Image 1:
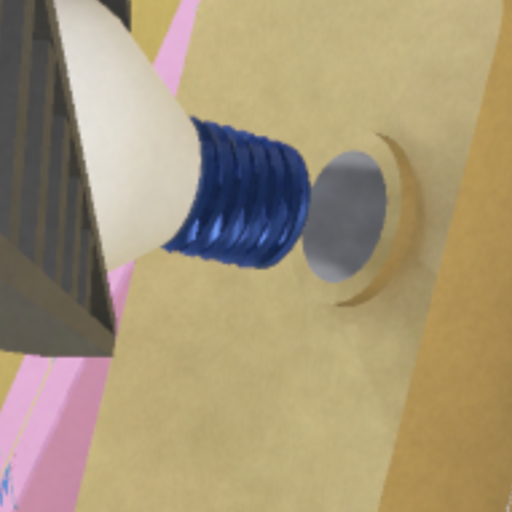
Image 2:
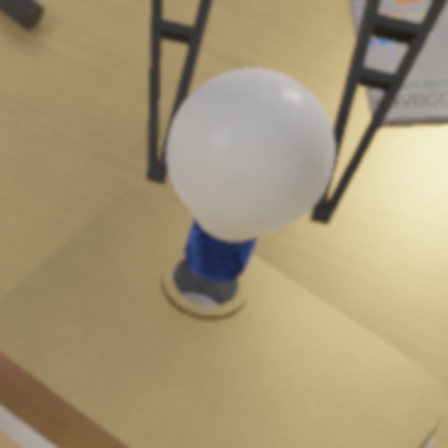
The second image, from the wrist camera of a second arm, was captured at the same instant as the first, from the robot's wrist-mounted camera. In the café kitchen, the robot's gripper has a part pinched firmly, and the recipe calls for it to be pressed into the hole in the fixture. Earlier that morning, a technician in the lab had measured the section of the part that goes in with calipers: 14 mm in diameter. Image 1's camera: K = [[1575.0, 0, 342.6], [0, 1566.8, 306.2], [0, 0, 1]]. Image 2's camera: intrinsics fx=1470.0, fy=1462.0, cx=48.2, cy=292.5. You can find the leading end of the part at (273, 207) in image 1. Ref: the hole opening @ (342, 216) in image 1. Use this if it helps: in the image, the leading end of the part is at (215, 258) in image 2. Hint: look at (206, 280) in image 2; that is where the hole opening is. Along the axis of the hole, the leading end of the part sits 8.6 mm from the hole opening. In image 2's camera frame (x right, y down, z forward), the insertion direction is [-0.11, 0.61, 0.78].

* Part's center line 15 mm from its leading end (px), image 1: (151, 177)
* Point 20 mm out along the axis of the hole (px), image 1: (187, 177)
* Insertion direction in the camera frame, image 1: [0.78, 0.16, 0.61]
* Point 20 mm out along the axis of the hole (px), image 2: (225, 219)
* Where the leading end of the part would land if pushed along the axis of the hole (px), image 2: (207, 283)
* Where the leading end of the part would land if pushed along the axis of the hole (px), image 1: (337, 222)
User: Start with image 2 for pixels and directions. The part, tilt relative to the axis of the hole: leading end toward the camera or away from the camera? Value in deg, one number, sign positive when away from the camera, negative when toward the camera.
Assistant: 0
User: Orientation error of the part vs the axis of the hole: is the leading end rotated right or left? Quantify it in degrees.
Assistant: 0°
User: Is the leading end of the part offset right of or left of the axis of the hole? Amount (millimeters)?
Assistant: 0.5 mm right
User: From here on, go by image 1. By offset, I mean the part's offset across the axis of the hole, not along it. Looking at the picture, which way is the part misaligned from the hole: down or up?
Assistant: Down
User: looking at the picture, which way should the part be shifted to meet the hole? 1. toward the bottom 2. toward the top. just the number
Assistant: 2
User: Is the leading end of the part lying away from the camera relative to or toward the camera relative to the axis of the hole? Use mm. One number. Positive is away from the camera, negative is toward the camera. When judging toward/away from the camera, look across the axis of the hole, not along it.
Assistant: 0.7
